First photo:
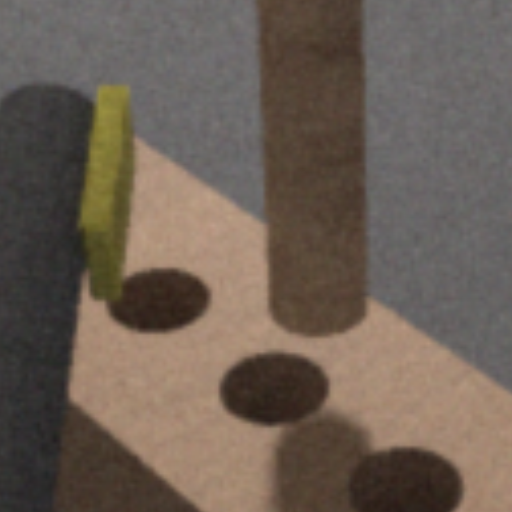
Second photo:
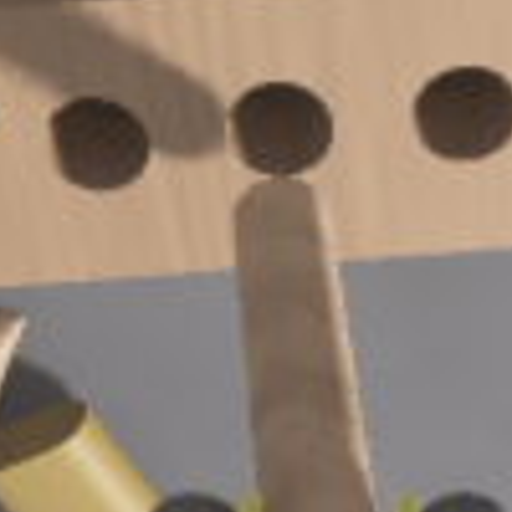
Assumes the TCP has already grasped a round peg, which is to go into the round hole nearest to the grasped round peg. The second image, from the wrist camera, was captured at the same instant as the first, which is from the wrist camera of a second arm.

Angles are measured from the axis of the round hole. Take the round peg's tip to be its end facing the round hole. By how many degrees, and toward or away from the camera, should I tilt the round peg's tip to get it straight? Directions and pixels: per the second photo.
4 degrees, away from the camera.
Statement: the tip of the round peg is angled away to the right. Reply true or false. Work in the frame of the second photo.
false
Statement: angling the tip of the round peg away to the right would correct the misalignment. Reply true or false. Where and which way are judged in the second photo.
true
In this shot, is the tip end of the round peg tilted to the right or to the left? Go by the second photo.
It's tilted to the left.
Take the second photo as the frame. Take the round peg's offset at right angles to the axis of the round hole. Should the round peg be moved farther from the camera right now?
No
